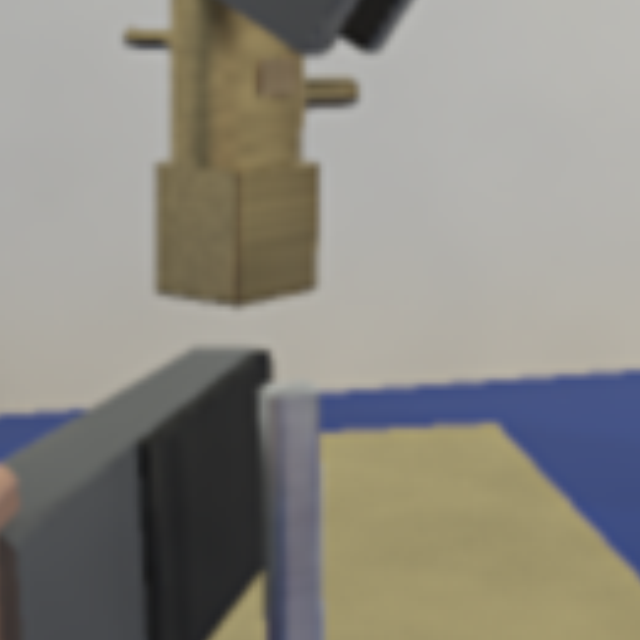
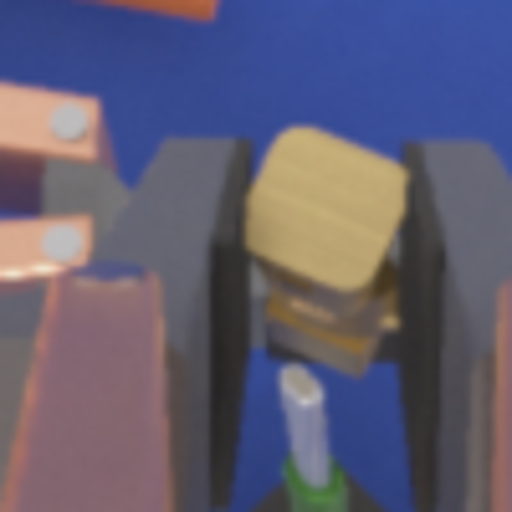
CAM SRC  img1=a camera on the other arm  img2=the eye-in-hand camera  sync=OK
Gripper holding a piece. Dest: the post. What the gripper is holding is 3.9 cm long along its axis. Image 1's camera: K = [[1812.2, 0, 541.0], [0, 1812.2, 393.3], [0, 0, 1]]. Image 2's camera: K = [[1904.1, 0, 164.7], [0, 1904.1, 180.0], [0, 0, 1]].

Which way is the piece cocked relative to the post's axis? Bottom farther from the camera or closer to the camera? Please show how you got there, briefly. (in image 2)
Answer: If it were straight, the piece would be seen about 17° from end-on
It's seen about 15° from end-on
Its tail end leans 17 - 15 = 2° closer to the camera, so its bottom points farther from the camera
=> Farther

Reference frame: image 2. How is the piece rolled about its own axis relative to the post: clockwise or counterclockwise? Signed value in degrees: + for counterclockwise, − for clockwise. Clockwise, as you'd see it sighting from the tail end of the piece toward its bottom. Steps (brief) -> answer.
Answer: Across its bottom, its midline runs from (285, 302) to (378, 343)
Matched to the post, that would run from (296, 288) to (367, 359)
So it's rolled about 21° counterclockwise
=> 21

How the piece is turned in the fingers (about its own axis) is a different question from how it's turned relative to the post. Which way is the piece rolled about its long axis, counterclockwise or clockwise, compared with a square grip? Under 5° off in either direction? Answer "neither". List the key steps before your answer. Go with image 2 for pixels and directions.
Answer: Across its bottom, its midline runs from (285, 302) to (378, 343)
Square in the fingers, that would run from (280, 322) to (382, 324)
So it's rolled about 24° clockwise
=> Clockwise

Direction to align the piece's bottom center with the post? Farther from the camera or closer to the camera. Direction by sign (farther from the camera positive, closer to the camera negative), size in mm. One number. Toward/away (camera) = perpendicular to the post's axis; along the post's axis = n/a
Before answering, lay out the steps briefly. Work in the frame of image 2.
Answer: Image 2: bottom at (331, 323), post at (300, 383)
Image 1: bottom at (237, 292), post at (289, 384)
Let g be the gap along the axis, d the offset away from image 2's camera, and s the offset to the right in image 2
s ≈ 4.1 mm
In image 2 it looks 5.8 mm out along the axis: 0.26 g + 0.96 d - 0.04 s = 5.8
In image 1 it looks 7.5 mm out along the axis: 0.97 g + 0.02 d + 0.23 s = 7.5
Solving: g = 6.7 mm, d = 4.4 mm
=> -4.4

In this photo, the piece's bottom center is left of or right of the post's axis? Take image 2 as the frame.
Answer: Right

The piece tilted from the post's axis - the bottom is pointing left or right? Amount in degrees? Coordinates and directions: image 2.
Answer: 0°
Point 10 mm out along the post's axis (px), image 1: (286, 259)
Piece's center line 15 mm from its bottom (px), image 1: (238, 104)
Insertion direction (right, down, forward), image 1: [-0.01, 0.97, 0.23]
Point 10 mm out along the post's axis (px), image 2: (296, 358)
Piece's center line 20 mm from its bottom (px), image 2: (328, 269)
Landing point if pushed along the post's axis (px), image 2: (332, 340)
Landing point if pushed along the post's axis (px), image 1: (239, 372)

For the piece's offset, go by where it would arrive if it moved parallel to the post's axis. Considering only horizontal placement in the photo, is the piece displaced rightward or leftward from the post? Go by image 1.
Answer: It's displaced leftward.
